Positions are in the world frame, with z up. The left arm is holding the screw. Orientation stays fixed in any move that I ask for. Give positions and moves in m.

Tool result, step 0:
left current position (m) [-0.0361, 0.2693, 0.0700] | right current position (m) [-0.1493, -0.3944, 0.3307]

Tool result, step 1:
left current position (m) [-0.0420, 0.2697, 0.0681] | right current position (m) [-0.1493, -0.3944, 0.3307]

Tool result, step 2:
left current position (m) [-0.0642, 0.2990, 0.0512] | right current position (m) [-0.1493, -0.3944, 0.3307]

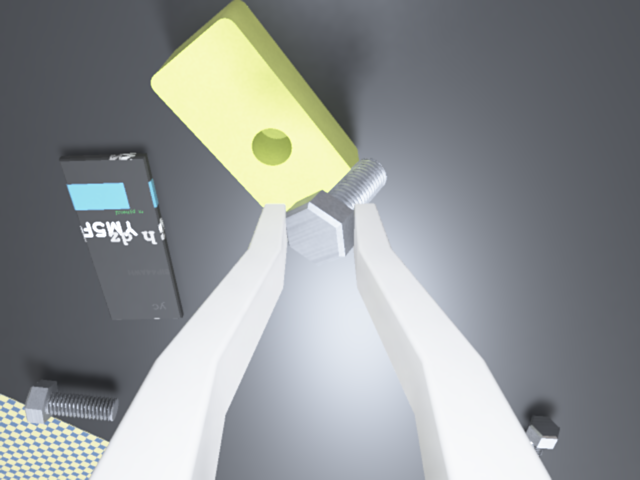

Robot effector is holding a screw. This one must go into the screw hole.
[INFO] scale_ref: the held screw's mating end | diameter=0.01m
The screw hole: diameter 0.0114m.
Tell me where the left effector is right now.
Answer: [-0.0642, 0.2990, 0.0512]
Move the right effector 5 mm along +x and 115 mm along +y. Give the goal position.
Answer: [-0.1443, -0.2794, 0.3307]
